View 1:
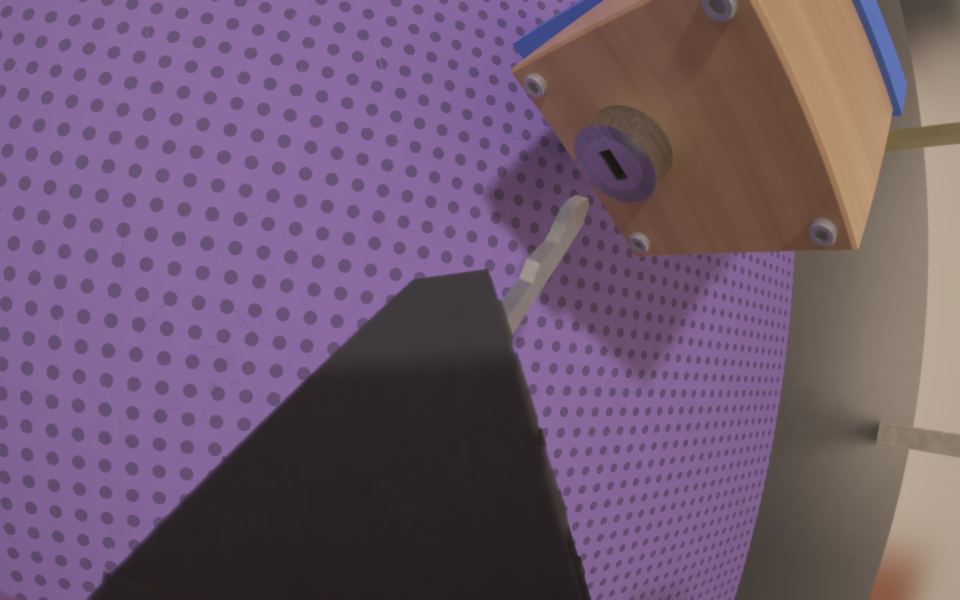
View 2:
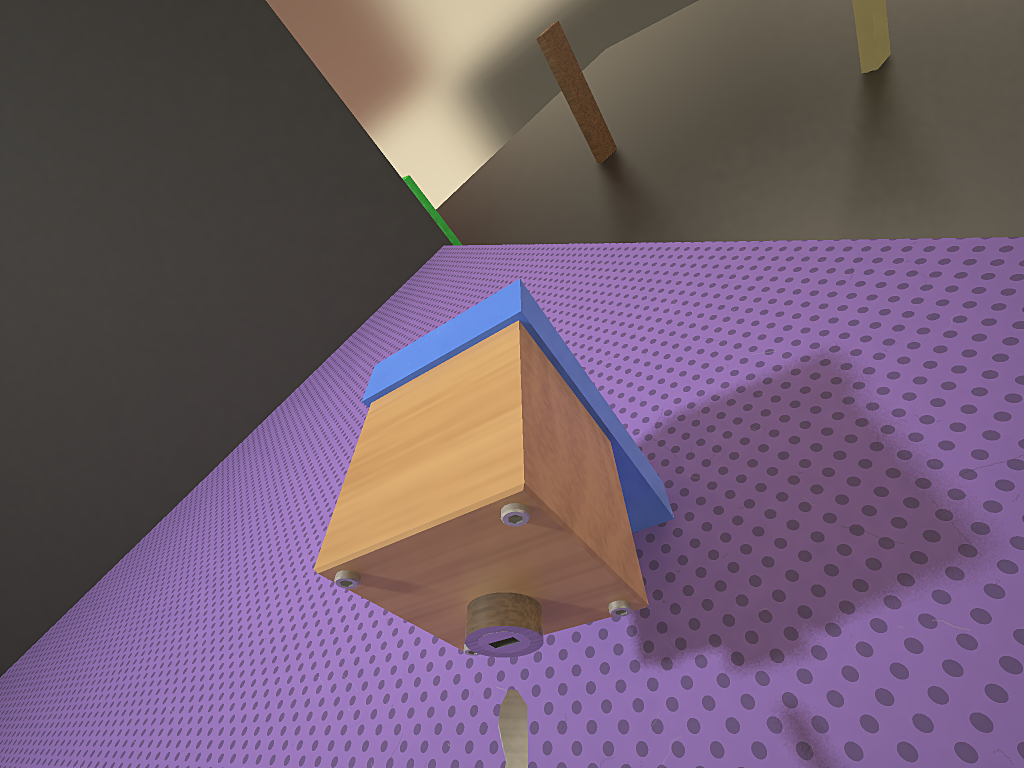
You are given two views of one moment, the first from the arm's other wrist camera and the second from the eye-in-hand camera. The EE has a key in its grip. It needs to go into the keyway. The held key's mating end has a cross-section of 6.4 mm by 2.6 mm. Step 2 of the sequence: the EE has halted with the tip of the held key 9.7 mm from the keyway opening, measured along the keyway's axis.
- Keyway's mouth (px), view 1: (613, 165)
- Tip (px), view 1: (582, 200)
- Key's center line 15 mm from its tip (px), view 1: (545, 255)
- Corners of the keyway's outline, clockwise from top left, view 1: (598, 152), (609, 149), (628, 178), (616, 180)
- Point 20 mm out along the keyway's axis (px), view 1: (556, 230)
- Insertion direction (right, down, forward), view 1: [0.63, -0.70, 0.35]
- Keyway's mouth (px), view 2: (504, 642)
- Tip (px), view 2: (512, 692)
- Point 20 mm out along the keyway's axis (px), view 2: (503, 750)
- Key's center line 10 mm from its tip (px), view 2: (511, 747)
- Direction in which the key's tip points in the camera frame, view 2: [0.01, -0.53, 0.85]
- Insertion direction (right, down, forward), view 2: [-0.01, -0.64, 0.77]
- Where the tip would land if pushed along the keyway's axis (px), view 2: (512, 644)
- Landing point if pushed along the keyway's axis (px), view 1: (608, 170)
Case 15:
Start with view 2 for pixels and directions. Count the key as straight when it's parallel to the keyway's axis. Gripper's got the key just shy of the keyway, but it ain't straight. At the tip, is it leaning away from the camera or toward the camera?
Away
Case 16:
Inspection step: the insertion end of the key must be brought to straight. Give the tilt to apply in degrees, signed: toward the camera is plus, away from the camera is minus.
8°
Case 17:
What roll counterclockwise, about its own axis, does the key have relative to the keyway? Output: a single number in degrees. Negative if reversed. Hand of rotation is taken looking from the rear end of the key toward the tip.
-33
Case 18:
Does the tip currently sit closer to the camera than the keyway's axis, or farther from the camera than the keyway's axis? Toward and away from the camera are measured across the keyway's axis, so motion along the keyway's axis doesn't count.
Farther
